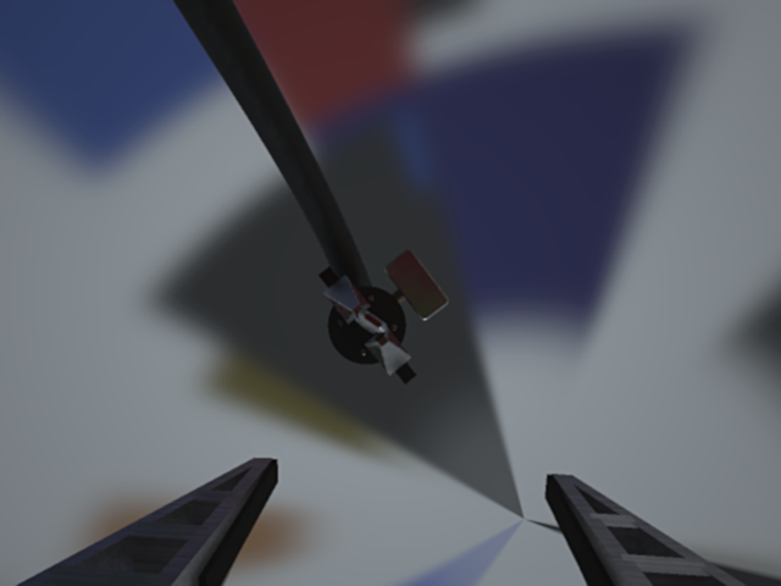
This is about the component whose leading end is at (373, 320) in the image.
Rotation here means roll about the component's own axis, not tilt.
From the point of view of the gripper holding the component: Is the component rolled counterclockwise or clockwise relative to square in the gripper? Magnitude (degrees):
clockwise, 17°
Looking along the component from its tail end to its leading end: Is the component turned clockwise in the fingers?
yes
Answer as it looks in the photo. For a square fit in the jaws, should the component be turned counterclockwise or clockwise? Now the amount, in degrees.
clockwise, 17°
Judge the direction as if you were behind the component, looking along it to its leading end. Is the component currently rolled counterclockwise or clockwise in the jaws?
clockwise
